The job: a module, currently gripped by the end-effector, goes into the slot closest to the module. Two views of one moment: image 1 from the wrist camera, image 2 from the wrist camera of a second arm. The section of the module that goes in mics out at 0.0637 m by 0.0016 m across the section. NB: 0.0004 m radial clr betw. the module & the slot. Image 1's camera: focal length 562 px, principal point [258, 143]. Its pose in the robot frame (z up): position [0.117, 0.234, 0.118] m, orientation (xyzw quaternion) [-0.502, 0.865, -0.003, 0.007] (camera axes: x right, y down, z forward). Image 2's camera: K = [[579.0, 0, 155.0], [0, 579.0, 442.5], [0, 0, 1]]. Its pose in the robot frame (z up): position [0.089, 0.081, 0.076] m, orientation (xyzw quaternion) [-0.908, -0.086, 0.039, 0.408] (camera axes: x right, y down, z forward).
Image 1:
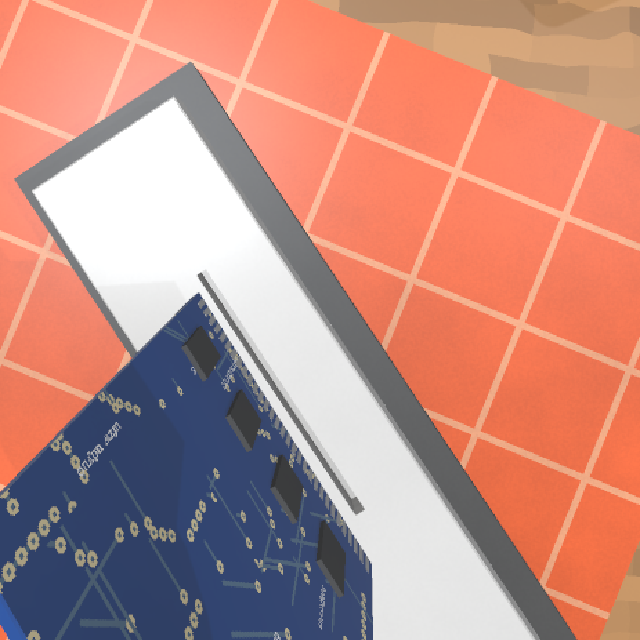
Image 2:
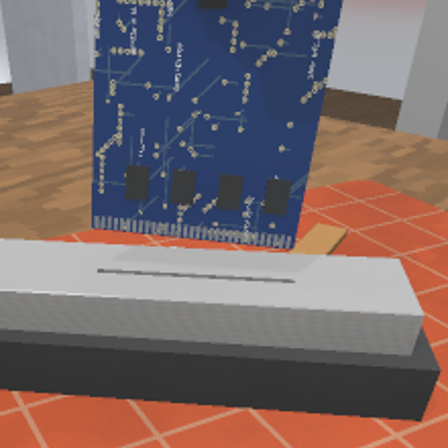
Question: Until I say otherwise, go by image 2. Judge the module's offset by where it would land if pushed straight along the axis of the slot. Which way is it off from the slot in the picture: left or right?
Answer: Left
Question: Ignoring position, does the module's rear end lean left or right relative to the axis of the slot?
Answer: Right
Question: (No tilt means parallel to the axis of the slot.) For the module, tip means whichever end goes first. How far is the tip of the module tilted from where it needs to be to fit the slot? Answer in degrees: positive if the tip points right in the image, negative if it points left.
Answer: -4°
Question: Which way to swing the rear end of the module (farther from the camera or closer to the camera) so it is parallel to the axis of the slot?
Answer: Closer
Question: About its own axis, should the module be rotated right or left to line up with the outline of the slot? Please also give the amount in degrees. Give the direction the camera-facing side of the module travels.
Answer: 0 deg
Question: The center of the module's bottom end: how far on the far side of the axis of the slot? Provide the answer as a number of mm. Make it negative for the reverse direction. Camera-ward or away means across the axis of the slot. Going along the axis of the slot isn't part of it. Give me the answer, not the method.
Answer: 1.5
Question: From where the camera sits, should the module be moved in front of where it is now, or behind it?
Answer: in front
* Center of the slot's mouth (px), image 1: [280, 392]
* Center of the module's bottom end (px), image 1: [280, 426]
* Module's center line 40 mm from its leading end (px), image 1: [237, 585]
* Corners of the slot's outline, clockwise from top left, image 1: [197, 276], [206, 270], [364, 508], [355, 514]
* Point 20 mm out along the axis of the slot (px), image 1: [283, 437]
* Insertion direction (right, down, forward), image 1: [0.01, 0.01, 1.00]
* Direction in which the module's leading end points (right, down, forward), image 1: [0.18, -0.04, 0.98]
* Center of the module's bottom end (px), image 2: [191, 238]
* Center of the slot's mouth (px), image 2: [194, 275]
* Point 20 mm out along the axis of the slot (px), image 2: [197, 214]
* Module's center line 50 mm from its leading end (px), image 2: [212, 46]
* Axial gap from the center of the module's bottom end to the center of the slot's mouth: 11.8 mm
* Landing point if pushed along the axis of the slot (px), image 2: [190, 273]
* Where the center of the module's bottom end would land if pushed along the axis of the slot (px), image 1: [279, 400]
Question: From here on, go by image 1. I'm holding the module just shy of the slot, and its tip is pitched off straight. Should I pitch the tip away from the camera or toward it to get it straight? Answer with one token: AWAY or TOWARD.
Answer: AWAY
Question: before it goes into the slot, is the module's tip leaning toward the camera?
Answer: yes
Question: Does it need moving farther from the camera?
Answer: No.
